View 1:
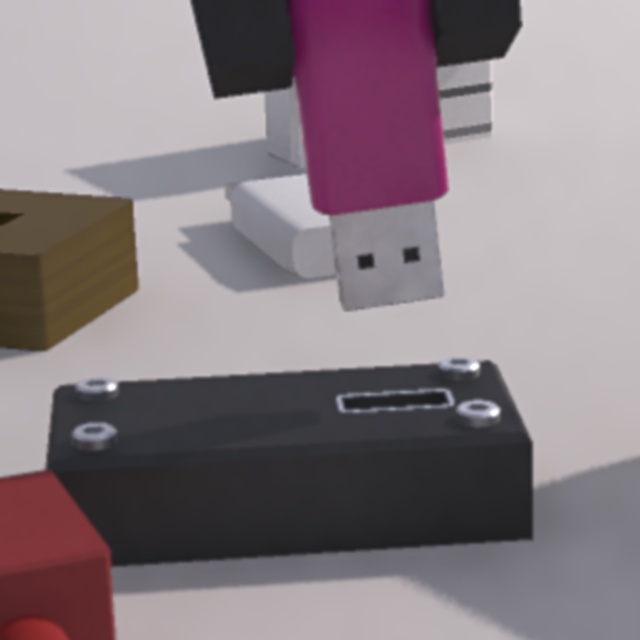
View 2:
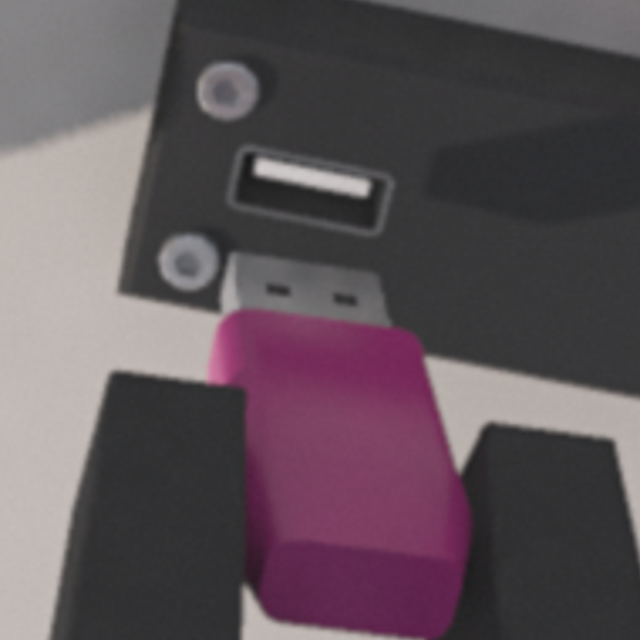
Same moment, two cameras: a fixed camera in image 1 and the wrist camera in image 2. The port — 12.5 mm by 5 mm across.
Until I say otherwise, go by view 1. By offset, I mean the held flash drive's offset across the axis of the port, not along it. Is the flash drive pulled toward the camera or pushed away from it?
pushed
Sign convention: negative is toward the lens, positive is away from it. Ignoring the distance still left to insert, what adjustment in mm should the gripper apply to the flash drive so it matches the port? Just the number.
-3.3
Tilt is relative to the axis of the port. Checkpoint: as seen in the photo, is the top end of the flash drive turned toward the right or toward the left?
left
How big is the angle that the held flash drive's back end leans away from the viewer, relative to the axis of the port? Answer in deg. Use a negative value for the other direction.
-1
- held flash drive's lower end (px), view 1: (391, 299)
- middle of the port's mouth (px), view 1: (395, 400)
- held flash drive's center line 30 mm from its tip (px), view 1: (361, 43)
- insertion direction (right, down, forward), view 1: [0.03, 0.92, 0.39]
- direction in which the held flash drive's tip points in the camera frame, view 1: [0.12, 0.91, 0.39]
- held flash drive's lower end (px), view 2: (299, 286)
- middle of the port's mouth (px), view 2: (310, 191)
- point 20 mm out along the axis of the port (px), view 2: (312, 299)
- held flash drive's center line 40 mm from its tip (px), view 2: (358, 584)
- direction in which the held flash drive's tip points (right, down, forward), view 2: [-0.05, -0.37, 0.93]
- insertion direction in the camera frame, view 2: [0.04, -0.35, 0.94]
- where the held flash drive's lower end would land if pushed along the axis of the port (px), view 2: (298, 225)
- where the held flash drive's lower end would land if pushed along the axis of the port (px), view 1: (394, 391)
